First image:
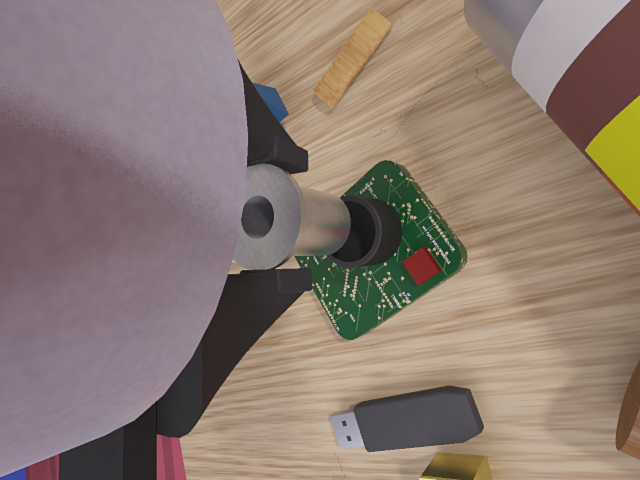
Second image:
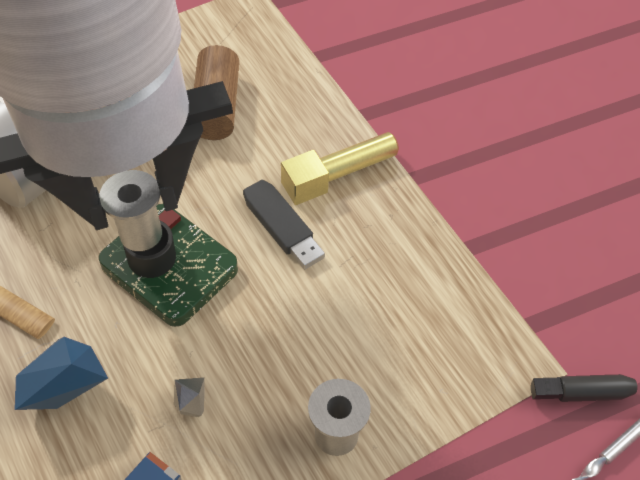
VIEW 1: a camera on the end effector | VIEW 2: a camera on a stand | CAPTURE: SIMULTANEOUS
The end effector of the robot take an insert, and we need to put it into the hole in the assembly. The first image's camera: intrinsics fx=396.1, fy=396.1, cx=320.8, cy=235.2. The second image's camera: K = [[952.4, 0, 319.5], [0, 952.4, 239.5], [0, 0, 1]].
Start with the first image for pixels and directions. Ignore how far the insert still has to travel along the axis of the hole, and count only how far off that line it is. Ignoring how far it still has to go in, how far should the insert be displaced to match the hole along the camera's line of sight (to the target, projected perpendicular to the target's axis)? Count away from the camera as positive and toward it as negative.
-3.4 mm

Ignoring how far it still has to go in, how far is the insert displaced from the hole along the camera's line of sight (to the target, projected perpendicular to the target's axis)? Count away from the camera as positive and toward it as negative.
+3.4 mm

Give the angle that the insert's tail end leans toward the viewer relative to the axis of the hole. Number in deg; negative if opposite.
+2

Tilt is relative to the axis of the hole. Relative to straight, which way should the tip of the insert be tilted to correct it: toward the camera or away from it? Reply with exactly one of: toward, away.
toward
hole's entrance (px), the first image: [347, 231]
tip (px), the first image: [322, 224]
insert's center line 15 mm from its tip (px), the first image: [292, 220]
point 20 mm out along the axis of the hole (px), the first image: [310, 230]
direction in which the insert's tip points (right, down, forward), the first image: [0.53, 0.03, 0.85]
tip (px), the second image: [141, 233]
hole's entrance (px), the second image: [147, 238]
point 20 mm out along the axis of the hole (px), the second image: [141, 212]
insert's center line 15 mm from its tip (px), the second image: [135, 213]
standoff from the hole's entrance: 9.1 mm
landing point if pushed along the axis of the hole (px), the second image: [143, 245]
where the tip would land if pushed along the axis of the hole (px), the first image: [338, 224]
